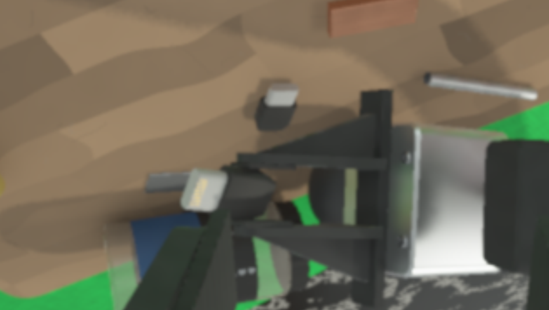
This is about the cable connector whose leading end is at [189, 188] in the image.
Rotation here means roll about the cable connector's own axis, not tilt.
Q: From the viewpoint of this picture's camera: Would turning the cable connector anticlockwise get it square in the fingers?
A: Yes
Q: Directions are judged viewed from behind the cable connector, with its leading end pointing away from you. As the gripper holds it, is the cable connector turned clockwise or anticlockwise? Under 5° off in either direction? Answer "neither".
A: Anticlockwise
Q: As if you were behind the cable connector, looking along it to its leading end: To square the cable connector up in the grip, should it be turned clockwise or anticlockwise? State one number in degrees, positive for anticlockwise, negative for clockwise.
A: -25.6
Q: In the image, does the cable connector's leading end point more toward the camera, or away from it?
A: Toward
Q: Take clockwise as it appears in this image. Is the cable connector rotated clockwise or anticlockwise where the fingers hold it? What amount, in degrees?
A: Clockwise, 25.6°
